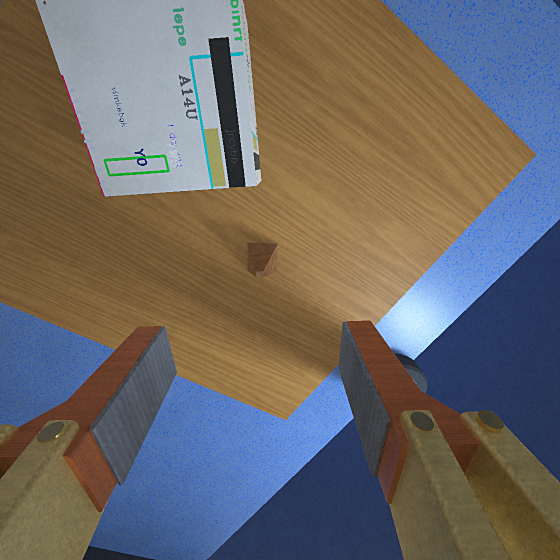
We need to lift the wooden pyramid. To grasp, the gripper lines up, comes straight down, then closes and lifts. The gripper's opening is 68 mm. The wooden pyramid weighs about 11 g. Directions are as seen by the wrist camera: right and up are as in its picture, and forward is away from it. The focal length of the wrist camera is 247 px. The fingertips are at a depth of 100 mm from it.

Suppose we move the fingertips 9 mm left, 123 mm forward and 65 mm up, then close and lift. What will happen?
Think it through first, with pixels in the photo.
Open fingertips: (221, 238) and (297, 236)
Their height above the table: 27 mm
Way in: clear.
Between the pads: nothing. They close 8 mm to the side of it.
Answer: The fingers miss it, and close on air.

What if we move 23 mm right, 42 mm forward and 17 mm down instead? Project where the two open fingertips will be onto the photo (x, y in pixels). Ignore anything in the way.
(243, 358) and (362, 354)

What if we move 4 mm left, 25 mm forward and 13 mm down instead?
(186, 361) and (320, 358)

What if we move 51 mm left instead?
(45, 350) and (214, 345)

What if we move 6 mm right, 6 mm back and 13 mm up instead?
(180, 320) and (360, 315)

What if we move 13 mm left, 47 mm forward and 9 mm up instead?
(184, 312) and (298, 309)

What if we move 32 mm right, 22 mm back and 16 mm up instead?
(242, 318) and (459, 312)

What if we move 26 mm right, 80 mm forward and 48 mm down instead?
(255, 385) and (348, 382)
